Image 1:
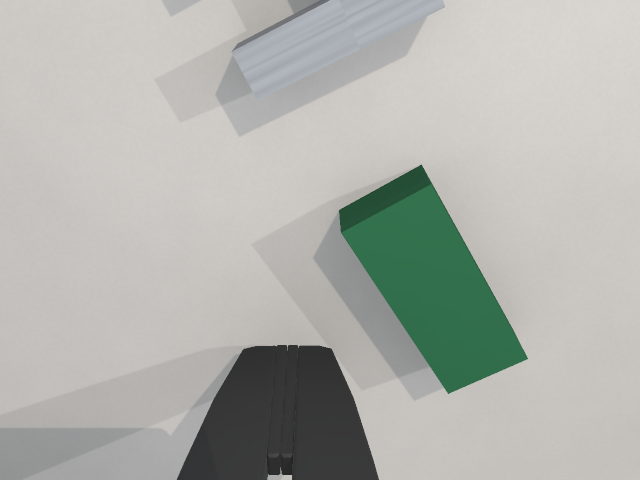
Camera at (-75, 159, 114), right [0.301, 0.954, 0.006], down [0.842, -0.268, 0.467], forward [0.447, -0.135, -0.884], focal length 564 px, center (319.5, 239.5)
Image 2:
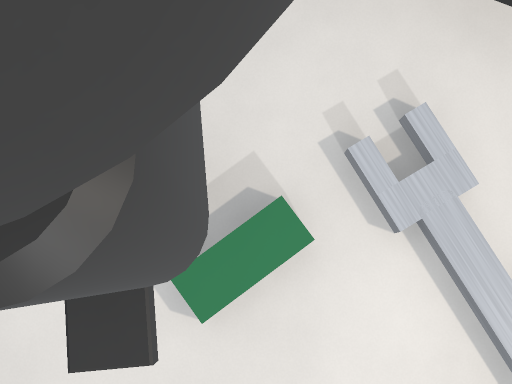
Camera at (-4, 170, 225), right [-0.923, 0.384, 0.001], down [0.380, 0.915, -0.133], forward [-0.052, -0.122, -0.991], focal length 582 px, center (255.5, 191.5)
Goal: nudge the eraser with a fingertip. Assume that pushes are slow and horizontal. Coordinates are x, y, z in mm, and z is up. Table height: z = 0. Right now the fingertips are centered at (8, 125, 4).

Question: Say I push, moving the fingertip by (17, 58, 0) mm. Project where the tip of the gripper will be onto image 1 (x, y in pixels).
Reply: (534, 349)

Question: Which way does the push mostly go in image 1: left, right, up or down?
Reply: right

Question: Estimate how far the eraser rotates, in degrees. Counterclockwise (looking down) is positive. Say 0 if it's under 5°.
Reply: 34
